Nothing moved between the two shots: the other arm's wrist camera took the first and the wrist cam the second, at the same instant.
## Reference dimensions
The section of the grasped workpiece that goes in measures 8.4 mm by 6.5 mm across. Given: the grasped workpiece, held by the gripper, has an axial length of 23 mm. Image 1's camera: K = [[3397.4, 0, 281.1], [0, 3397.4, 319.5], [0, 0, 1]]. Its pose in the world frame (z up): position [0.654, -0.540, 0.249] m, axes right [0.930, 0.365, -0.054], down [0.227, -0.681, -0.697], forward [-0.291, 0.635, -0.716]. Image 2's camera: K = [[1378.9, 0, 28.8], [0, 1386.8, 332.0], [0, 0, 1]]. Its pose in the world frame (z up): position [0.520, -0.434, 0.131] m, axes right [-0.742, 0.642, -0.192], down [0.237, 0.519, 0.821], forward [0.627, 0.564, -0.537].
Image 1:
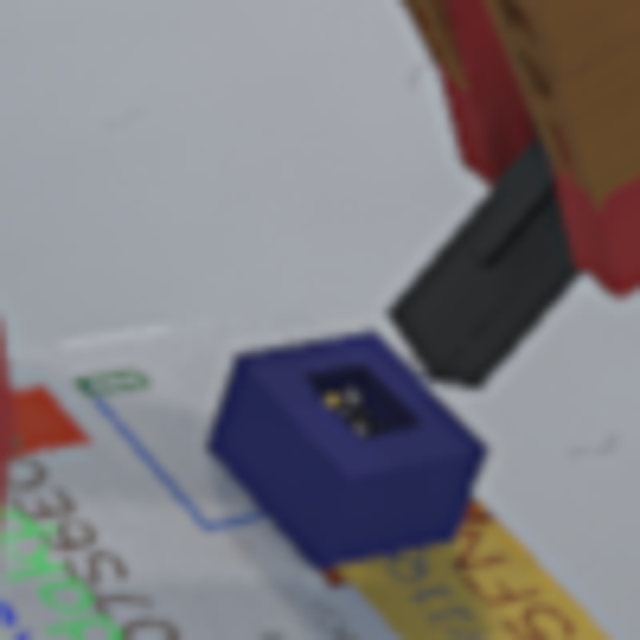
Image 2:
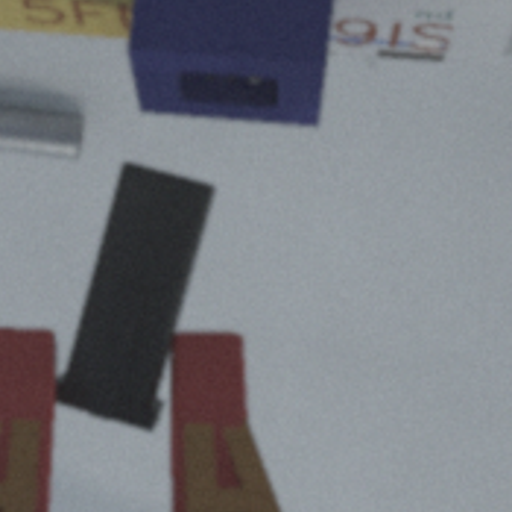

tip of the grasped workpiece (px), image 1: x=431, y=352
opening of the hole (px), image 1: x=362, y=400
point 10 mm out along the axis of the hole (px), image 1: x=396, y=303
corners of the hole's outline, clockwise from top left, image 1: x=298, y=374, x=365, y=362, x=426, y=426, x=359, y=439
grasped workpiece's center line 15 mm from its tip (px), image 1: x=544, y=223
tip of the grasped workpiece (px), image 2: x=171, y=173
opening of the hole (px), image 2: x=227, y=90
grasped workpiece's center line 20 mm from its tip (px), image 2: x=112, y=383
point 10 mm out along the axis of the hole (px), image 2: x=214, y=196
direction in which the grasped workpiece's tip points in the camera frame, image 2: [0.26, -0.96, -0.15]
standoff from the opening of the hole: 0.0078 m
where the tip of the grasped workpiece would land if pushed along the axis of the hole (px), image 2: x=181, y=92
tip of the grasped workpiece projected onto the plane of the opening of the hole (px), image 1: x=403, y=428
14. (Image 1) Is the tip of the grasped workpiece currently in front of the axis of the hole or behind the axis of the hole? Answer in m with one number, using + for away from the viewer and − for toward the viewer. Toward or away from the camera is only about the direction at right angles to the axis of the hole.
-0.0019
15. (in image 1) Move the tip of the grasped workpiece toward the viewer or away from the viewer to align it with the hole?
away
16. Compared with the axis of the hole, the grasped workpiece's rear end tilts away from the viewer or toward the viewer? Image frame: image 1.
away
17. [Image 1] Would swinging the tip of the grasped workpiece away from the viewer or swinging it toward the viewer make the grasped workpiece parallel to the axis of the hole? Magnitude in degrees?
away, 6°
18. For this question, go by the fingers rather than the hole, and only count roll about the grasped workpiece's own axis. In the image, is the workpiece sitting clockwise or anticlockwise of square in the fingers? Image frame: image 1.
anticlockwise
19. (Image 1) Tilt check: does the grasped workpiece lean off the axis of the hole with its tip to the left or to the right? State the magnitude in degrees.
left, 19°
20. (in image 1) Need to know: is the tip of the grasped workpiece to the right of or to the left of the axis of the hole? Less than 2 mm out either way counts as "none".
right
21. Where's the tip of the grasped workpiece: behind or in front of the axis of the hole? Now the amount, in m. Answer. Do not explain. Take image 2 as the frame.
behind, 0.0017 m
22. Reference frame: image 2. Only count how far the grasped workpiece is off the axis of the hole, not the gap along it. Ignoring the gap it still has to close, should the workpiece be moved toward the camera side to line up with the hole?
Yes
